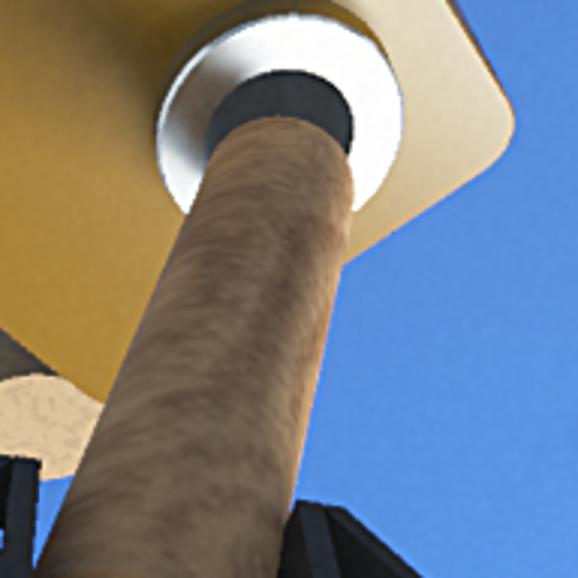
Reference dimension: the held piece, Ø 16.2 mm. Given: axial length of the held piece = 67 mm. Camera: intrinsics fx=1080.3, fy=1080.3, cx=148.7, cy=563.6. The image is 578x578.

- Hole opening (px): (280, 142)
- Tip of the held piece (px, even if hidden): (279, 189)
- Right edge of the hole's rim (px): (354, 117)
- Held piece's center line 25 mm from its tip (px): (239, 315)
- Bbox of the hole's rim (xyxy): [204, 67, 355, 208]
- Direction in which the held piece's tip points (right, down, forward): [0.23, -0.70, 0.68]
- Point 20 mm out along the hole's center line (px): (308, 252)
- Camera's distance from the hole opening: 12.7 cm
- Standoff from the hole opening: 5.7 mm
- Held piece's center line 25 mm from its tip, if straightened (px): (317, 342)
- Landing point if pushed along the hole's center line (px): (272, 159)
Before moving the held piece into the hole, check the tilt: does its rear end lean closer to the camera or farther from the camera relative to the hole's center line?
Closer
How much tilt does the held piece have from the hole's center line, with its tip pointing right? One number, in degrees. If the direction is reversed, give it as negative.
14
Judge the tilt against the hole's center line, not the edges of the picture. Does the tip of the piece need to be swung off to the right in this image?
No.
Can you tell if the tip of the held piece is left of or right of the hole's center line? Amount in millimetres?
1.2 mm left
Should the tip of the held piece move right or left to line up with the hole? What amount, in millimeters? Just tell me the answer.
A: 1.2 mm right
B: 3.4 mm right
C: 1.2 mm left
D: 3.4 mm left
A
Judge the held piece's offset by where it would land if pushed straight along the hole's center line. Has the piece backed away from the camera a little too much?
Yes
